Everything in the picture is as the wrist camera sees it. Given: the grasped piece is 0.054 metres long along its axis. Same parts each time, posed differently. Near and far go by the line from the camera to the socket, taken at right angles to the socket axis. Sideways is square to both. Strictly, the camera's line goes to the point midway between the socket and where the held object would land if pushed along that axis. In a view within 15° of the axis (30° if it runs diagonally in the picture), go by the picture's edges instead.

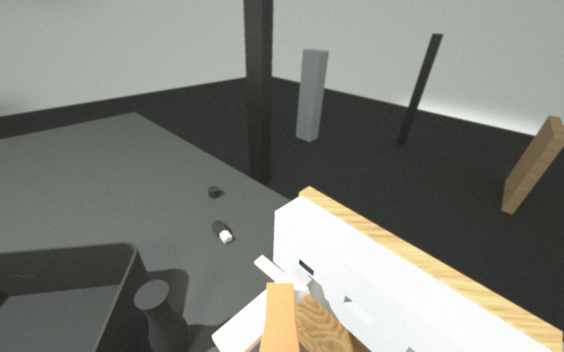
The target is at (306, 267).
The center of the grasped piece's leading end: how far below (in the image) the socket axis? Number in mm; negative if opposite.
3
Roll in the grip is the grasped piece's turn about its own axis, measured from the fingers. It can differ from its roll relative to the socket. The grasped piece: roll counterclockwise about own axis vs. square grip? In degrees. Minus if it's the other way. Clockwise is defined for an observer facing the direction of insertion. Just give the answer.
-2
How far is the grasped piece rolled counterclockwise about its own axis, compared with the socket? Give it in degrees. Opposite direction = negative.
1
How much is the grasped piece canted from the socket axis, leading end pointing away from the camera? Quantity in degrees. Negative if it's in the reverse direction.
0
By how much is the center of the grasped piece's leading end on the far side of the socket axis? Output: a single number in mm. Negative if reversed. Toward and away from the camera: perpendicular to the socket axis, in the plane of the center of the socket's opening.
-2

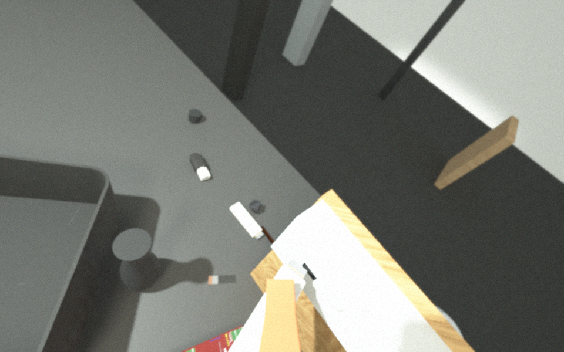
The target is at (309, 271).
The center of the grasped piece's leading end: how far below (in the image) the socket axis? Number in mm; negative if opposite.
-6
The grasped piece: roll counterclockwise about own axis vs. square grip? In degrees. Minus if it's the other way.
-30
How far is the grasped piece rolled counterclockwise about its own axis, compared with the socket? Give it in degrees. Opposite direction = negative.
-2
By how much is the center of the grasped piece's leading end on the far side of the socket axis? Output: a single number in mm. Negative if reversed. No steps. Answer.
-9

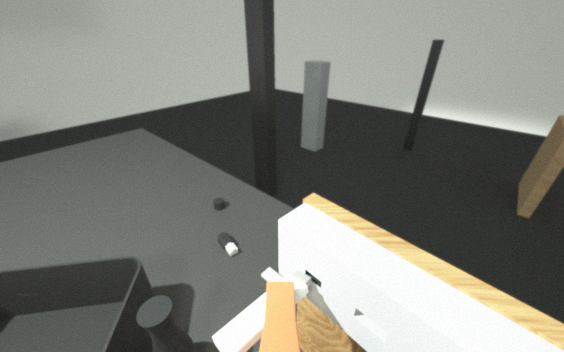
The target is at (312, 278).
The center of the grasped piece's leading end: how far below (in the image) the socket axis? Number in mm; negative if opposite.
-4
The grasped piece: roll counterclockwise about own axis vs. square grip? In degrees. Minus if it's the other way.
16
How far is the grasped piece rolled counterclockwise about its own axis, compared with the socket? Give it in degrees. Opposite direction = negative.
16
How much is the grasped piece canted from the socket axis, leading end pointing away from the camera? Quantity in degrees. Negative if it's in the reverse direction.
0
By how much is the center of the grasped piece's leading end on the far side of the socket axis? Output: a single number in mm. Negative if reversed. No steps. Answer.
3

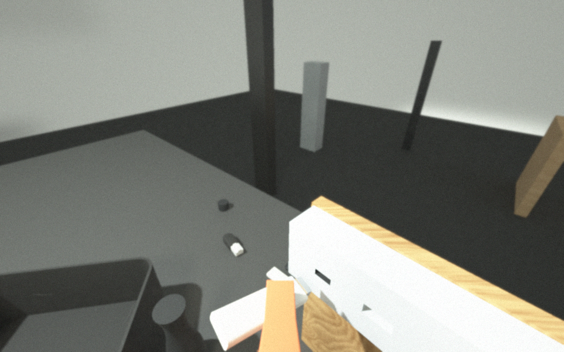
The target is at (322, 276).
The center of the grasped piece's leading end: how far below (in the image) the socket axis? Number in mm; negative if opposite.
-3
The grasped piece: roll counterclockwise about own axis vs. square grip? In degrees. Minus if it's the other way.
-9
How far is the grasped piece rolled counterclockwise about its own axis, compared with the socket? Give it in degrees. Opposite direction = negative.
-10
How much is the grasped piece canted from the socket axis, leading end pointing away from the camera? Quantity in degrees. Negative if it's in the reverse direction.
15
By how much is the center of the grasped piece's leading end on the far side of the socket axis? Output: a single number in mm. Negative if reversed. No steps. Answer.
1

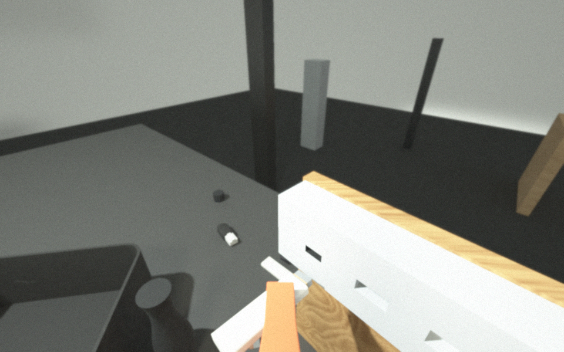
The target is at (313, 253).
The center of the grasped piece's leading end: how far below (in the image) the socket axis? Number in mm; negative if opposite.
7
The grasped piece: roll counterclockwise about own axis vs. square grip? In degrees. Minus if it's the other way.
11
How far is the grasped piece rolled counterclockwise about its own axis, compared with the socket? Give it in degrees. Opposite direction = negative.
11
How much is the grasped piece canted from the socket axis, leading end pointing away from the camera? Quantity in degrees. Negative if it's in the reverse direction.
-1
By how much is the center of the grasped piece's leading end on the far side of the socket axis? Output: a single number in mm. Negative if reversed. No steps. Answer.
12

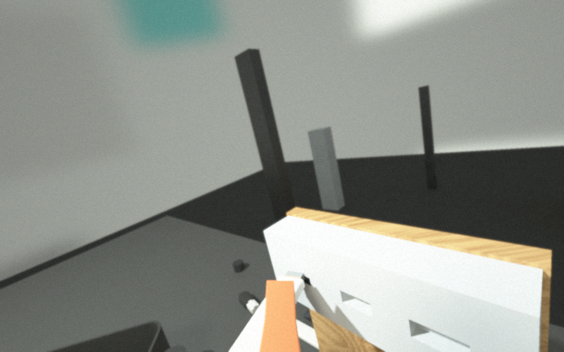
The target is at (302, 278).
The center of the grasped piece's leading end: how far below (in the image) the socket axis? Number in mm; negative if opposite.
-4
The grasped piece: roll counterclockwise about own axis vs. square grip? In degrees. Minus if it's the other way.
19
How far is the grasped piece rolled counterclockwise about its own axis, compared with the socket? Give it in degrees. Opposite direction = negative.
-1
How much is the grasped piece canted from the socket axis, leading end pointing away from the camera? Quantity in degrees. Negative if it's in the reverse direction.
13
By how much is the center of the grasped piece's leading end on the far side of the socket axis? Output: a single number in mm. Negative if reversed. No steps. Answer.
0

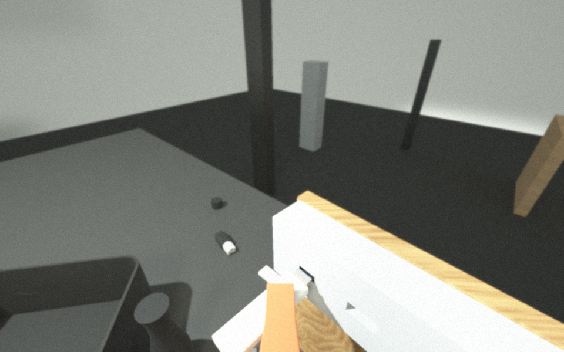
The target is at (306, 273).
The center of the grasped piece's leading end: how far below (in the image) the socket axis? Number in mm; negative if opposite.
0
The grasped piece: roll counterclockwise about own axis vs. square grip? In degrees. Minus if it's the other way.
0
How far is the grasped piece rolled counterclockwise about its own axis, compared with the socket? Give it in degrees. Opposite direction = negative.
0
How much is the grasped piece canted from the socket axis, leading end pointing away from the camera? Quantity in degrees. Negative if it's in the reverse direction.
0
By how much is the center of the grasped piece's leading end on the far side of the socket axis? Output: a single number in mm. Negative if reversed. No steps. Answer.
0

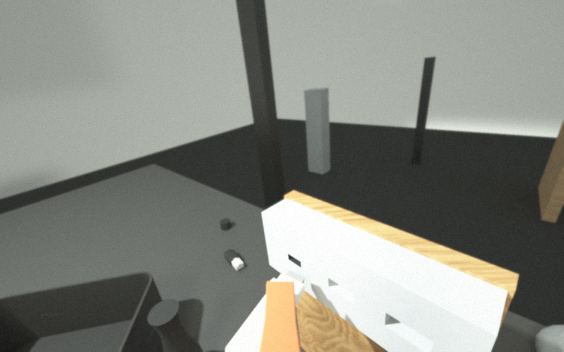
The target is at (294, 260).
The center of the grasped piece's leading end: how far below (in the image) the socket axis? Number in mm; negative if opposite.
8
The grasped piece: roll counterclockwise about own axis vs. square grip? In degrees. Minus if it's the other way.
-2
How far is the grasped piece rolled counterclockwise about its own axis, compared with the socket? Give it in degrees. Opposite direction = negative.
-9
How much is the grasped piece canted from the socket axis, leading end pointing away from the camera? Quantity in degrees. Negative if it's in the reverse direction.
17
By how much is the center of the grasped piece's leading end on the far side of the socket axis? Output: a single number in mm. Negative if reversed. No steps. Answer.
-6
